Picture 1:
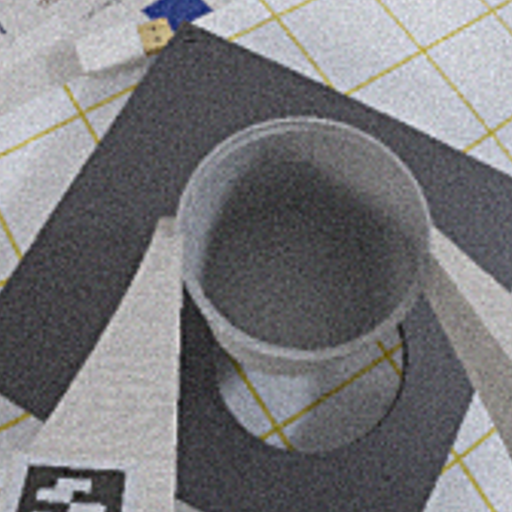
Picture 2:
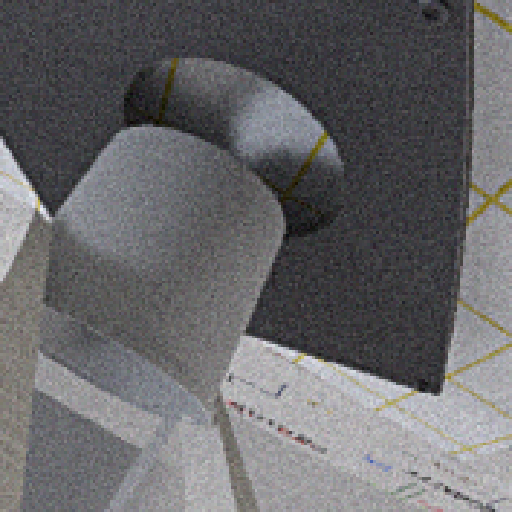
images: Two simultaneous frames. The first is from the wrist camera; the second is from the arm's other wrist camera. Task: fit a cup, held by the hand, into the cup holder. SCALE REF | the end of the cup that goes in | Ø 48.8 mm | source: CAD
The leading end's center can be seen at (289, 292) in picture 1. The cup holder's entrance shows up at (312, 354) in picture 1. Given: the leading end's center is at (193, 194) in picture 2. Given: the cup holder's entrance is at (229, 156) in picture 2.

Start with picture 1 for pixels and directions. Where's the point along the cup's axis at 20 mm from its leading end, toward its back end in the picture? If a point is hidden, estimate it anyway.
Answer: (295, 270)

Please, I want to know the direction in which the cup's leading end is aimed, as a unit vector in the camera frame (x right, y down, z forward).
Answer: [0.05, 0.49, 0.87]

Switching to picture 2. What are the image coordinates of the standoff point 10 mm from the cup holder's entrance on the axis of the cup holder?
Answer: (210, 187)

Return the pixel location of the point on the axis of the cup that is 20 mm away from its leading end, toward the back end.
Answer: (156, 259)

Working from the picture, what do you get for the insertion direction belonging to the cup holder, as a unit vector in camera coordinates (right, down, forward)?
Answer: [0.51, -0.76, 0.40]

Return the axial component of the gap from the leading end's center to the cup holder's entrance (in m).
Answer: 0.002

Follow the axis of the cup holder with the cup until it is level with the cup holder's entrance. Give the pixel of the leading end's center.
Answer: (197, 188)

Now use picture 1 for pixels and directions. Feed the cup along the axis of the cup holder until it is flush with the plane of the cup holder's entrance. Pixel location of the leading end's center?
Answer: (288, 294)

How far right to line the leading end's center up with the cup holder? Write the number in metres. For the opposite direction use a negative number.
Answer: 0.006

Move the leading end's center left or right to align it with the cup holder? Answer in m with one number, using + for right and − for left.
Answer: 0.006

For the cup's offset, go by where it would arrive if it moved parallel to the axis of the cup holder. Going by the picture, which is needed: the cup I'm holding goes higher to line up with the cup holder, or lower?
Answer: lower

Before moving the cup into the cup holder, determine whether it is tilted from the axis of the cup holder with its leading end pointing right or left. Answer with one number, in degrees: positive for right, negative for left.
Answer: 4

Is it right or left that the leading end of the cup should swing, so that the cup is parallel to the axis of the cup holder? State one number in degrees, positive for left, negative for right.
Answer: 4

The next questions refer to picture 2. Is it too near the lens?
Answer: No

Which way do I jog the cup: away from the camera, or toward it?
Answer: toward

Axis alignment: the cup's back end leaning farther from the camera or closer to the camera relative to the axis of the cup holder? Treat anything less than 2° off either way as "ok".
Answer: Farther
